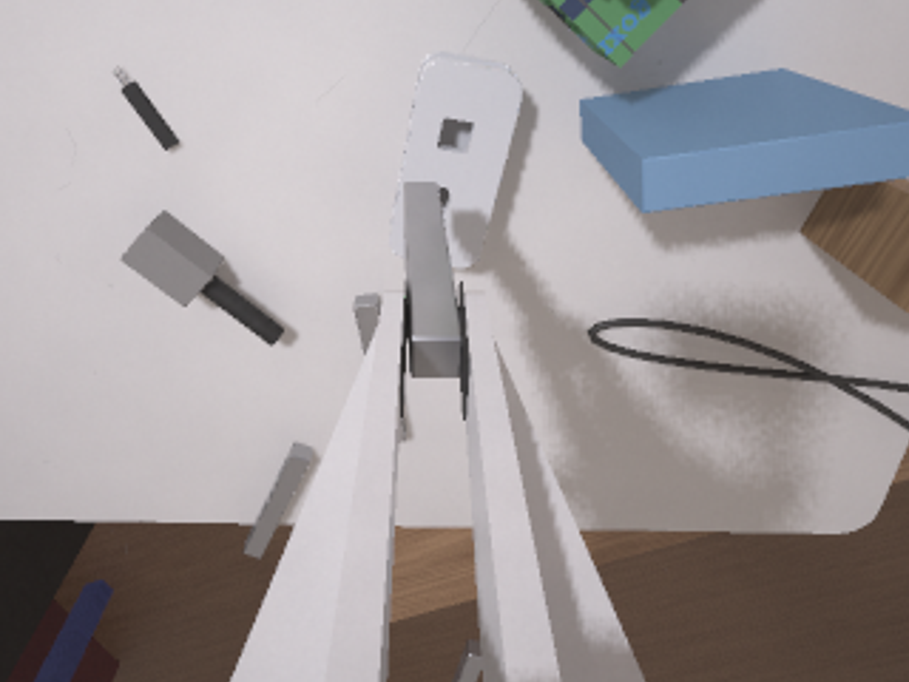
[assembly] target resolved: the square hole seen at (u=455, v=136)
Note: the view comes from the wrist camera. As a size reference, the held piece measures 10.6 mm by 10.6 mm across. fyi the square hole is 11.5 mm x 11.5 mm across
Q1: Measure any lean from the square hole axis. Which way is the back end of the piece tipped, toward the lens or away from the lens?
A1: Away from the lens

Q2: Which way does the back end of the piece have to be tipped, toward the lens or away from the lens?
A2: Toward the lens

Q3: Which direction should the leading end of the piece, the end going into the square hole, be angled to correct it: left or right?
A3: right

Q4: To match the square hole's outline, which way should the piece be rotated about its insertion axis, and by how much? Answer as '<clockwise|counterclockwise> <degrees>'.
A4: clockwise 10

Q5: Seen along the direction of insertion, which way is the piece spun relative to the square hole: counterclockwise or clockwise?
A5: It's spun counterclockwise.

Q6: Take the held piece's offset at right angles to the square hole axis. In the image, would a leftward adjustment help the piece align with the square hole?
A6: No

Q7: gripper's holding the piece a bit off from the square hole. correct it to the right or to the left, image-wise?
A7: to the right

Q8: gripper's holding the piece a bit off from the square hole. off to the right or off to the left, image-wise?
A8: to the left

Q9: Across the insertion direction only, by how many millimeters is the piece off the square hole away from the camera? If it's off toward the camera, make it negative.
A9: +7 mm

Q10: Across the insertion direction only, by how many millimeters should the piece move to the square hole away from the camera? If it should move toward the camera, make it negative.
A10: -7 mm

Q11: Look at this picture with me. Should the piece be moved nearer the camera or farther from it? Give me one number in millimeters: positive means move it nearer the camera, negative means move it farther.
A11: +7 mm
